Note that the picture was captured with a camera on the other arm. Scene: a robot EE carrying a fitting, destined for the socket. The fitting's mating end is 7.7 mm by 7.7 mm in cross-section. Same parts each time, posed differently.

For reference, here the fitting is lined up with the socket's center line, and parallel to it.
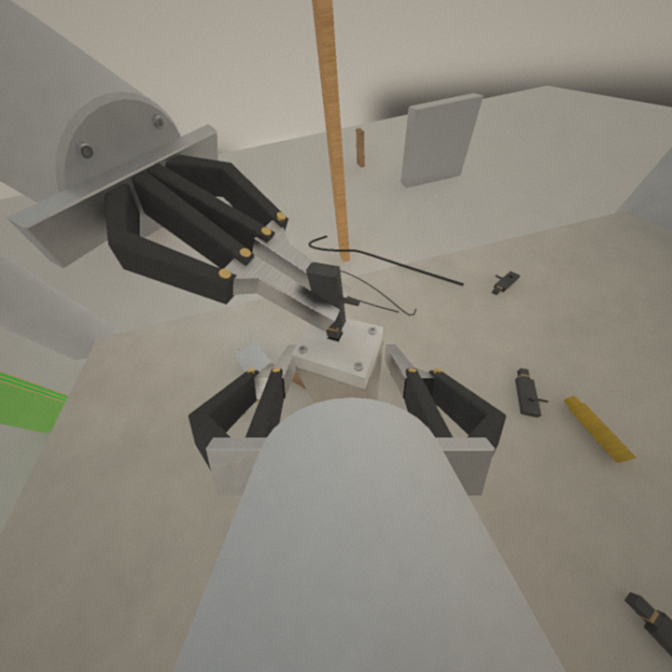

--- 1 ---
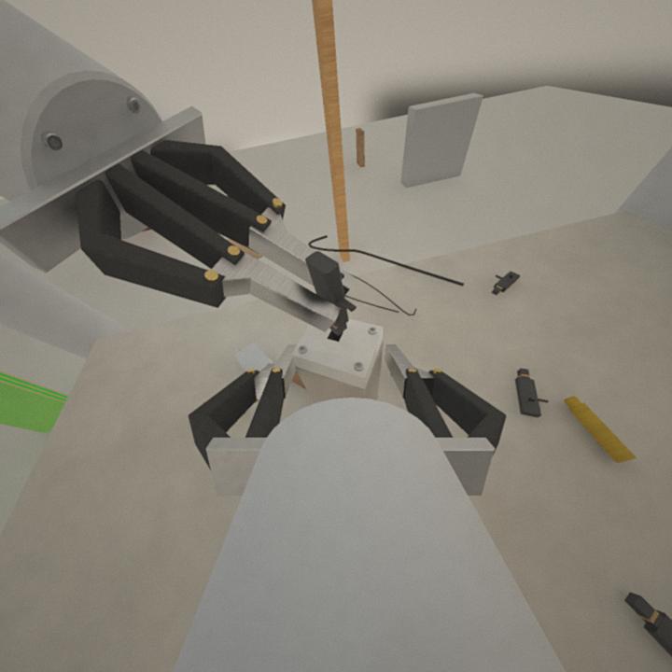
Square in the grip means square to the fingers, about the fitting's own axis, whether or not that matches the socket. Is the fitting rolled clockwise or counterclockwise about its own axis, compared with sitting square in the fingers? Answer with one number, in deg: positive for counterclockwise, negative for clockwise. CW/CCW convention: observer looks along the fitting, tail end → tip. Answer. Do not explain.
-26
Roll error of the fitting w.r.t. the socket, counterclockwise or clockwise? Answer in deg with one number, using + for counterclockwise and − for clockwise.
-26
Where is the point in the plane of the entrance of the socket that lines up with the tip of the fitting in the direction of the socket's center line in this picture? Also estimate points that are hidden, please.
[340, 338]

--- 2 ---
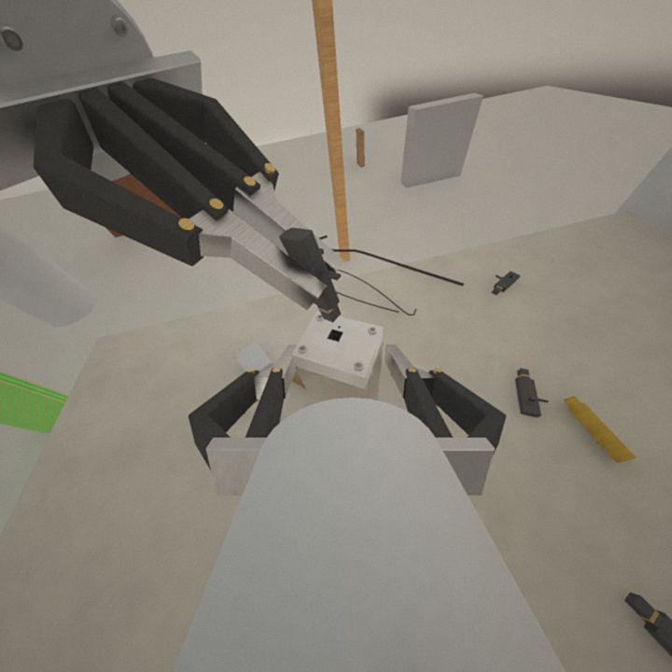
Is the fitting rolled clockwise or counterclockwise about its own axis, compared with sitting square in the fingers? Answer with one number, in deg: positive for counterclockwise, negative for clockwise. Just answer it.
-14
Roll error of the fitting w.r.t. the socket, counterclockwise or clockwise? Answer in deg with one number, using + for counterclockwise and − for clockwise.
-17
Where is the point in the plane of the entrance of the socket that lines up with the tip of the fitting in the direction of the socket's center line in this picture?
[336, 338]

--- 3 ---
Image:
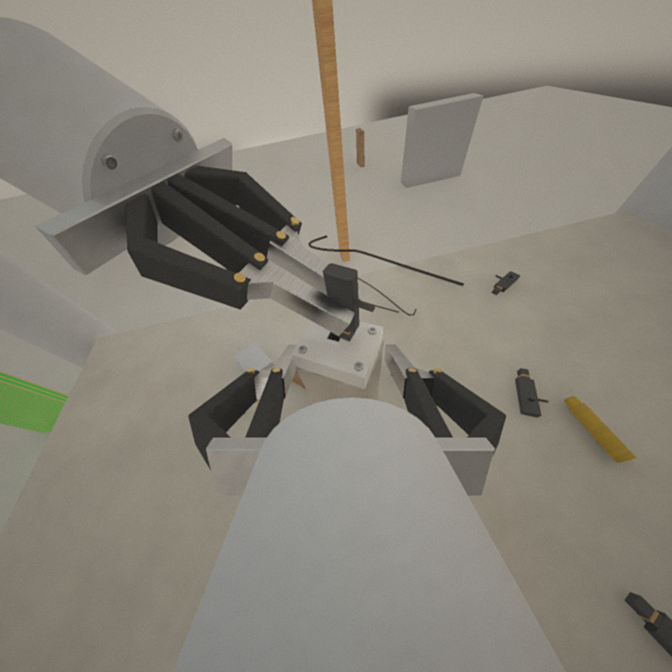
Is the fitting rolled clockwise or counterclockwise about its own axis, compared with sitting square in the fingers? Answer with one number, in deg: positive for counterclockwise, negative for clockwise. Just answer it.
-7
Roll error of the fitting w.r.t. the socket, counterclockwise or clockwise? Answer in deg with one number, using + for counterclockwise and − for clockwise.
-7
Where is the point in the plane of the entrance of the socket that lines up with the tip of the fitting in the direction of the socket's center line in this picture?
[347, 337]

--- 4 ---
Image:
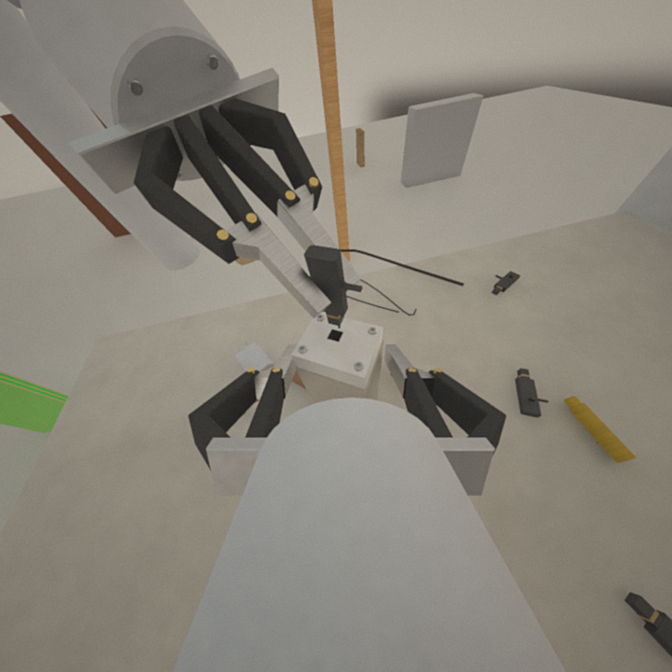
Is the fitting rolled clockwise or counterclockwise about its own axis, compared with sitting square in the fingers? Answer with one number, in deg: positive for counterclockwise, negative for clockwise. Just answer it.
25
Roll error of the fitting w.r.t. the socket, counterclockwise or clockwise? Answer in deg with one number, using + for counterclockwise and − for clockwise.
0
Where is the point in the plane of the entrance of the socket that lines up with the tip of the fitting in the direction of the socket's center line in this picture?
[338, 332]

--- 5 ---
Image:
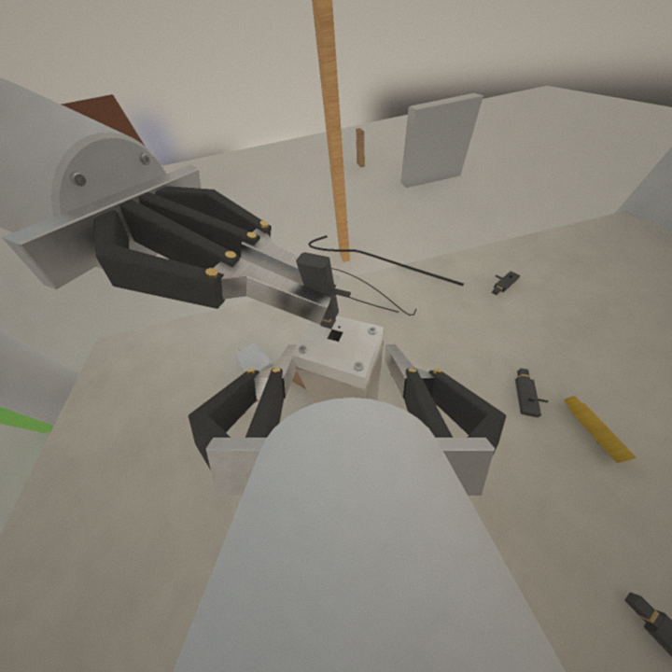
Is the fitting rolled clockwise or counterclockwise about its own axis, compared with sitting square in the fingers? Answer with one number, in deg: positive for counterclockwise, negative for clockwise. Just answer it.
-11
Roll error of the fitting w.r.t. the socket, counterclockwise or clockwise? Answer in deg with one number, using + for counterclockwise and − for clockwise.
-3
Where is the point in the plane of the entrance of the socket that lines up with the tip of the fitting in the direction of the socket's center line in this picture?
[329, 329]

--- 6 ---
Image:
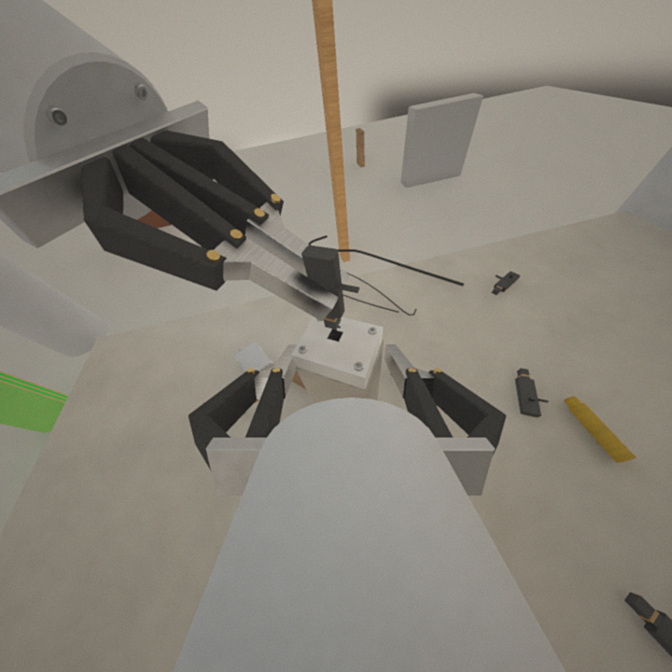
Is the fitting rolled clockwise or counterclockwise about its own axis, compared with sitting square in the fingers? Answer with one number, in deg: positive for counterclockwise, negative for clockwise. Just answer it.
0
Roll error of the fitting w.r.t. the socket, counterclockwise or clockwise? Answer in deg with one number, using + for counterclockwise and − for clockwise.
0
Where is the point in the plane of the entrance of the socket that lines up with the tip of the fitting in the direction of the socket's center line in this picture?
[335, 335]

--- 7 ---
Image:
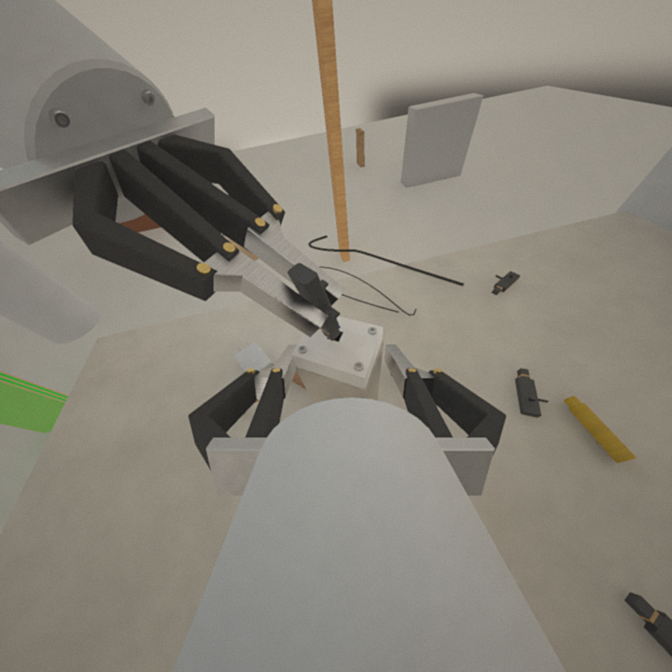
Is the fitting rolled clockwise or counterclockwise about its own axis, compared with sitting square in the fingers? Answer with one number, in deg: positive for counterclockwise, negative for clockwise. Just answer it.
-23
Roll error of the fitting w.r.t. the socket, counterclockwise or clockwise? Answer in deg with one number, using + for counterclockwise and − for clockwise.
-25
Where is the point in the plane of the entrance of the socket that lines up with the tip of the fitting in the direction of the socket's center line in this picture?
[333, 340]
